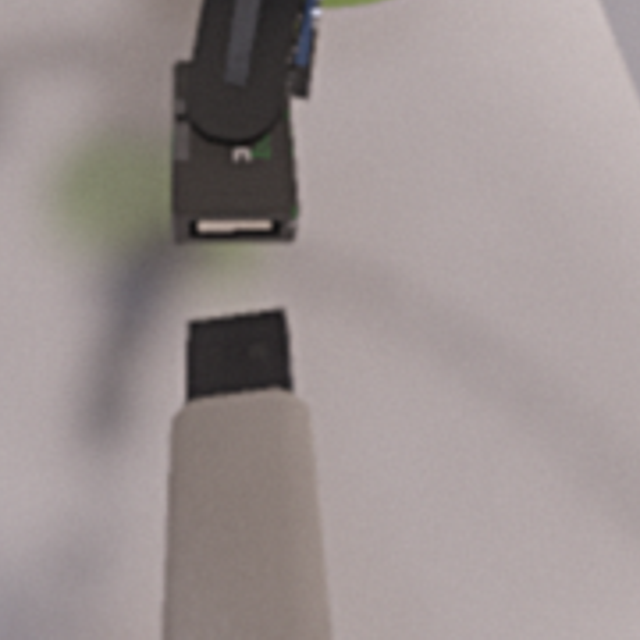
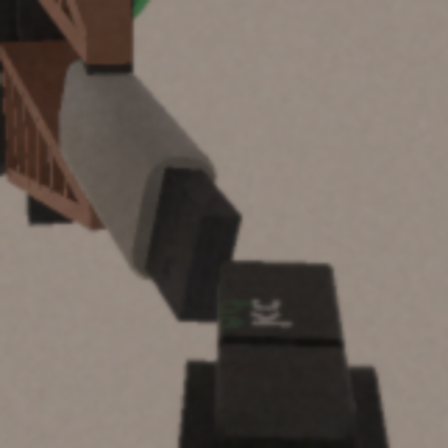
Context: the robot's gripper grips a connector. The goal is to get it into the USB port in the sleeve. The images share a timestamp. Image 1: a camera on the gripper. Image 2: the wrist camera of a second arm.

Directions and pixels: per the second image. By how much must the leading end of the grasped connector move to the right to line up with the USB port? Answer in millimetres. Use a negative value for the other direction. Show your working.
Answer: Tip at (210, 270), USB port at (272, 347)
Gap along the axis ≈ 14.3 mm
Pushed straight in, it lands at (206, 343)
Its miss has a component of 65.6 px to the left
Scale that way ≈ 11.41 px/mm
Offset = 65.6 / 11.41 = 5.7 mm
Answer: 5.7
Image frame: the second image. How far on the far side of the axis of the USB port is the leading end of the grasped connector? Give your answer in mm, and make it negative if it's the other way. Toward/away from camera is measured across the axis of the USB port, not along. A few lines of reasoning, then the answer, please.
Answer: The second image: tip at (210, 270), USB port at (272, 347)
The first image: tip at (238, 325), USB port at (235, 229)
Let g be the gap along the axis, d the offset away from the second image's camera, and s the offset to the right in the second image
s ≈ -5.8 mm
In the second image it looks 7.8 mm out along the axis: 0.51 g - 0.86 d - 0.05 s = 7.8
In the first image it looks 10.6 mm out along the axis: 0.91 g + 0.03 d + 0.41 s = 10.6
Solving: g = 14.3 mm, d = -0.3 mm
Answer: -0.3
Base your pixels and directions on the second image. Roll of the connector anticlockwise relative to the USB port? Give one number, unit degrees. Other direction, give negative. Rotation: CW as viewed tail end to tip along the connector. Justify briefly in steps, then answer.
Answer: Across its tip, its midline runs from (189, 269) to (231, 270)
Matched to the USB port, that would run from (188, 273) to (231, 267)
So it's rolled about 11° anticlockwise
Answer: 11
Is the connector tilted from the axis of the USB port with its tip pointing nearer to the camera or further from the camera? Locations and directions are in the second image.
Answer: Further
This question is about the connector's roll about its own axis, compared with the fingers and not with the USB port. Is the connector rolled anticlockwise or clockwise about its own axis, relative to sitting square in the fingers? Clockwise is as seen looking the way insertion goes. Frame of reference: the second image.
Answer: Anticlockwise
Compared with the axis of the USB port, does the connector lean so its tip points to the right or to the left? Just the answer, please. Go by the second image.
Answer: Right
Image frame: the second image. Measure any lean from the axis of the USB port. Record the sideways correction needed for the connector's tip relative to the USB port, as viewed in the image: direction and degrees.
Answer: Left, 21°
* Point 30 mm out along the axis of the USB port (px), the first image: (243, 494)
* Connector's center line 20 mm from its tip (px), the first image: (243, 494)
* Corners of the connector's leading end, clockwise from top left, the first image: (185, 318), (285, 305), (290, 332), (193, 345)
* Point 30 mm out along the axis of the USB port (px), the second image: (265, 208)
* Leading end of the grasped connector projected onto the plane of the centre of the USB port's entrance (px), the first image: (234, 209)
